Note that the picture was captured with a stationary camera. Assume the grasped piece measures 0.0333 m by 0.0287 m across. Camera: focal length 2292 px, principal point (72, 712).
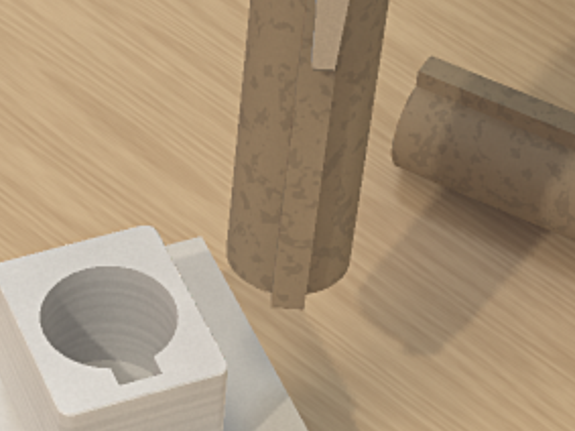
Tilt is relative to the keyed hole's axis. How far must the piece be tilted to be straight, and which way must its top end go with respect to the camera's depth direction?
6 degrees, top end toward the camera

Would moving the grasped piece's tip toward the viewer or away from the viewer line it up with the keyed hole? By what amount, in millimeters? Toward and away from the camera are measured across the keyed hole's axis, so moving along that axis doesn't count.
toward, 19.5 mm

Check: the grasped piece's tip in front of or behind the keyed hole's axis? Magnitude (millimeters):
behind, 19.5 mm

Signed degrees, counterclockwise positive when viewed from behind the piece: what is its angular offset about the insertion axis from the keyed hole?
-24

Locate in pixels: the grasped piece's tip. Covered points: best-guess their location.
(287, 256)

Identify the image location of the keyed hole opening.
(108, 316)

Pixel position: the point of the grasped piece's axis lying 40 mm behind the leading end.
(305, 111)

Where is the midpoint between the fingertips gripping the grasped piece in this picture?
(322, 13)

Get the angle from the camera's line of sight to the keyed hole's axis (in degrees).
43°

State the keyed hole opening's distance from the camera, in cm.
53.0 cm

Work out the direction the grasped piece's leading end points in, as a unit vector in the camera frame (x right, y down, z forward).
[-0.02, 0.63, 0.77]

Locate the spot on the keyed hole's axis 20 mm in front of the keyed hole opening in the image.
(110, 253)

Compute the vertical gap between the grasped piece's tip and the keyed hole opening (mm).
2.4 mm

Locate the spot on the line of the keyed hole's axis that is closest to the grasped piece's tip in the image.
(109, 308)

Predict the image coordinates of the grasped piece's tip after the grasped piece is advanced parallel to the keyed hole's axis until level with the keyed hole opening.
(287, 263)
